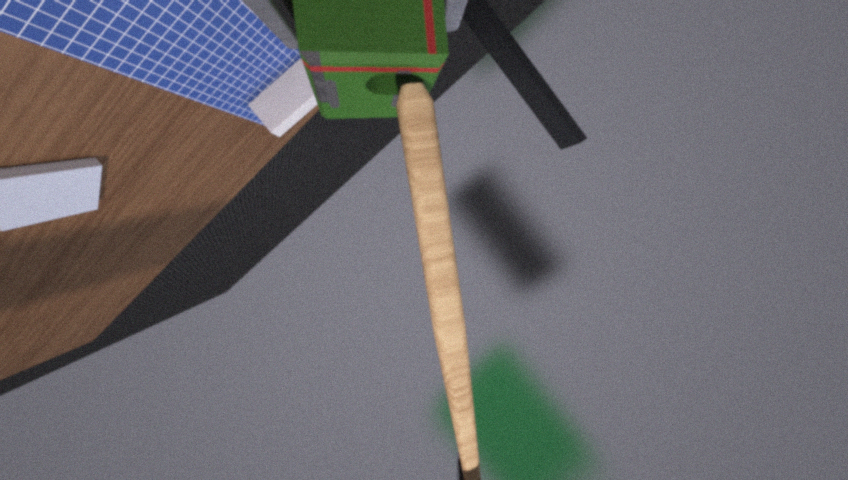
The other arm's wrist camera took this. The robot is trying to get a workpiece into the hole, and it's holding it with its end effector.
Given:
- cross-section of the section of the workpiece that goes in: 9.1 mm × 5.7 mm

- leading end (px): [412, 86]
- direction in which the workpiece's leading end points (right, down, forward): [-0.16, -0.97, -0.19]
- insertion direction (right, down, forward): [-0.10, -0.99, -0.07]
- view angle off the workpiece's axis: 73°
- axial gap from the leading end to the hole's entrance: 0.21 cm
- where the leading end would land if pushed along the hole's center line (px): [411, 76]
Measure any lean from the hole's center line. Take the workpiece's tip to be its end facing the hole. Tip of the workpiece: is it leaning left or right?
Left.
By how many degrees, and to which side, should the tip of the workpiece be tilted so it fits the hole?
4° to the right
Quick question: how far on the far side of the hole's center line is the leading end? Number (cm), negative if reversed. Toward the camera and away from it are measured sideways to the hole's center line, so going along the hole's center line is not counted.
-0.33
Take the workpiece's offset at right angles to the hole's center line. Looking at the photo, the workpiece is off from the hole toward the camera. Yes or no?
Yes
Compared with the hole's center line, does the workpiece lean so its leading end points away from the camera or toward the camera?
toward
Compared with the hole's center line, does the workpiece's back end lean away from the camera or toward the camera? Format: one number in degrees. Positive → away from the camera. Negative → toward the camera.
7
